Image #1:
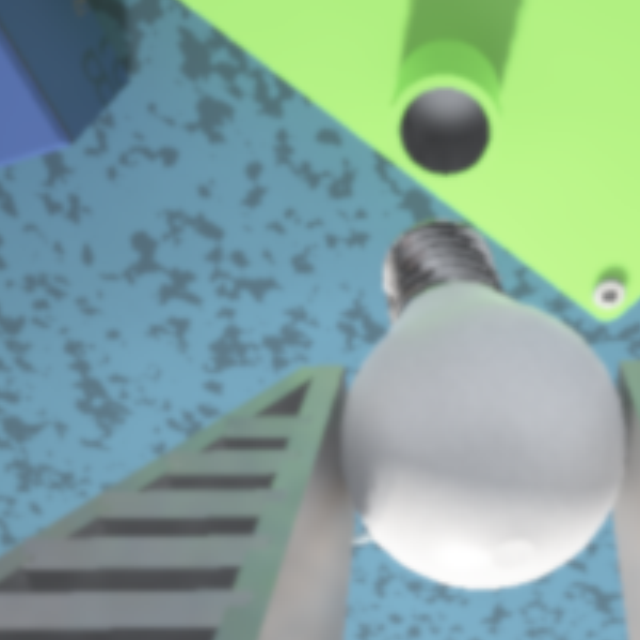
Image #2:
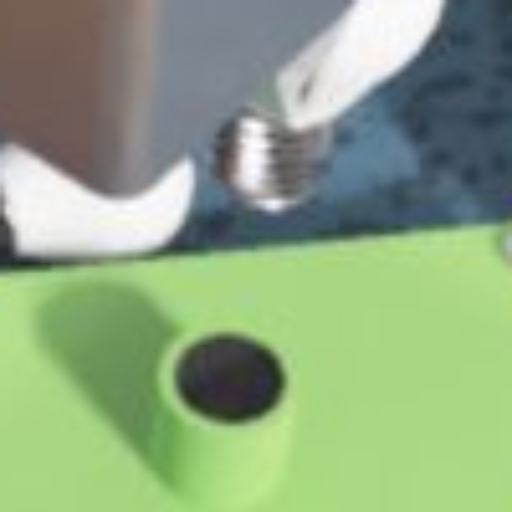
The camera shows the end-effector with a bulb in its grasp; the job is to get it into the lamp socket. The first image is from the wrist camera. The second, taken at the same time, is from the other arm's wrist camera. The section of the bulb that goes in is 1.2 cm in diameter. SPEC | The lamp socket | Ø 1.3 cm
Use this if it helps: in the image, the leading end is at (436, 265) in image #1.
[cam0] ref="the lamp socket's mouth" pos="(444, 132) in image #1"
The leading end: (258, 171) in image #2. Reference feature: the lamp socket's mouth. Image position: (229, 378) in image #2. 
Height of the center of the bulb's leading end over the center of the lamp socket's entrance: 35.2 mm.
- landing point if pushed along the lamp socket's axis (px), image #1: (445, 132)
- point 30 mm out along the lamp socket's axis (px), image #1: (438, 240)
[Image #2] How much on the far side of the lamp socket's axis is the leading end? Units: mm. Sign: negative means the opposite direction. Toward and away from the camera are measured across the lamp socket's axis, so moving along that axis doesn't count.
0.0
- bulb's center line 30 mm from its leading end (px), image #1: (491, 474)
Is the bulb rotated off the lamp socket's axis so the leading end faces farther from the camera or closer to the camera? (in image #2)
closer
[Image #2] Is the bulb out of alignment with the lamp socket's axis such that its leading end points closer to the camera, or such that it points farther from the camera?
closer
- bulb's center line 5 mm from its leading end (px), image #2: (269, 135)
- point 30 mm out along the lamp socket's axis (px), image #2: (253, 205)
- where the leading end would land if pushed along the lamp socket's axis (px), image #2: (229, 378)
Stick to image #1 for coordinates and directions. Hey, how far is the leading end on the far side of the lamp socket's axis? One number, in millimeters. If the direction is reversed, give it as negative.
0.0
